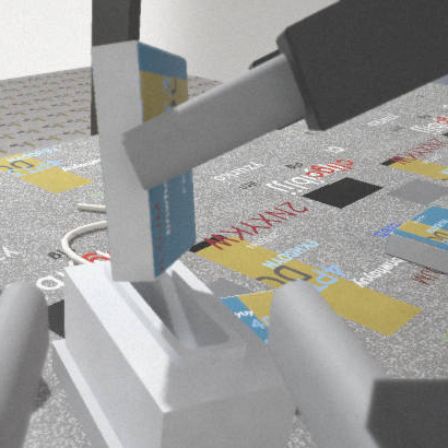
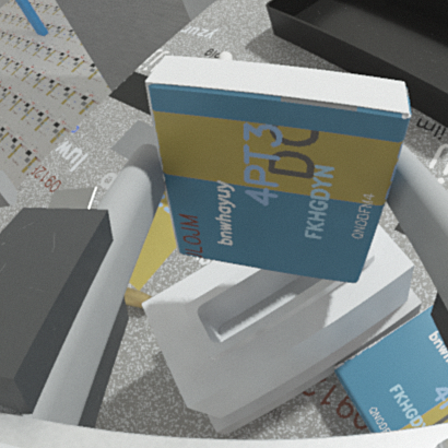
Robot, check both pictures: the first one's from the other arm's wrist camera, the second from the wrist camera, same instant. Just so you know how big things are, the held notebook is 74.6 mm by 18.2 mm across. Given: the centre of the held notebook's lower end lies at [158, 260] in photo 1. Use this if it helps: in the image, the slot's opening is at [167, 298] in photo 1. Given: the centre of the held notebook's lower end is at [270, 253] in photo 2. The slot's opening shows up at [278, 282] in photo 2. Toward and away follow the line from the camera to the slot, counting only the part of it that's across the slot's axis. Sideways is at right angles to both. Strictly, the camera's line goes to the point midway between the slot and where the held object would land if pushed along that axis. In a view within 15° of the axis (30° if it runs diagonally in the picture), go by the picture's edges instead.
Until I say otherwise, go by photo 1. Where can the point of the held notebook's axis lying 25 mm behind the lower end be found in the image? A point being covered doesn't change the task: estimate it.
[154, 201]
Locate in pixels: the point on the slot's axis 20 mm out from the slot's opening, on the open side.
[171, 257]
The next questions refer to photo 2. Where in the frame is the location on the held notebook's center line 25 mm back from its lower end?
[272, 213]
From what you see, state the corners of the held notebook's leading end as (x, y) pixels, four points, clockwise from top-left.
[190, 224], [359, 251], [357, 283], [179, 253]
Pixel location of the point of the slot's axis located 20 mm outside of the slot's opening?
[268, 263]
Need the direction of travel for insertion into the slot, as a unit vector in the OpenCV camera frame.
[0.27, 0.59, 0.76]
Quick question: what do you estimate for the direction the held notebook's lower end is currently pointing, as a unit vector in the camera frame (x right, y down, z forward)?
[0.02, 0.73, 0.69]
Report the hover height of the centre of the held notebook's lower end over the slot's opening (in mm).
18.0 mm
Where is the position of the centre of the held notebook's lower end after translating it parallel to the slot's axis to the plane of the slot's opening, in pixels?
[278, 271]
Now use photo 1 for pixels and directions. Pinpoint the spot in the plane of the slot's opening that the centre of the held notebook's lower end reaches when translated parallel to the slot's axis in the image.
[156, 297]
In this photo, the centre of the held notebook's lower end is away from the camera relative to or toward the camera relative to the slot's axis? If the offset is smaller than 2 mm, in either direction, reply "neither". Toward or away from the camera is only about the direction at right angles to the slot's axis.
neither
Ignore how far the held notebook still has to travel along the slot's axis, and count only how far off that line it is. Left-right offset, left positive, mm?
5.1 mm
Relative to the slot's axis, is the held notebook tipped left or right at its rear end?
left
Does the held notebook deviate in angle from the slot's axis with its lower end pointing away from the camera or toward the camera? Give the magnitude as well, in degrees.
toward, 15 degrees
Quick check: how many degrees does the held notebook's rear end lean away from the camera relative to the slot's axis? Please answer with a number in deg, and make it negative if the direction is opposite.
15
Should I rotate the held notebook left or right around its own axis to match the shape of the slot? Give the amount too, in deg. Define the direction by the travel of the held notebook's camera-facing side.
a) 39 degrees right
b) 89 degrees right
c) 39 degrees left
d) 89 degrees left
a
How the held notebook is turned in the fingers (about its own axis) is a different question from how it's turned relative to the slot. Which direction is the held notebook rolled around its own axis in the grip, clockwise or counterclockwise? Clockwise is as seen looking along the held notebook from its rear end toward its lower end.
clockwise
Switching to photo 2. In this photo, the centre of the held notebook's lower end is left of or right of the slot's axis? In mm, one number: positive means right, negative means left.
2.3
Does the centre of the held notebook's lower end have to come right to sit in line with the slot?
no
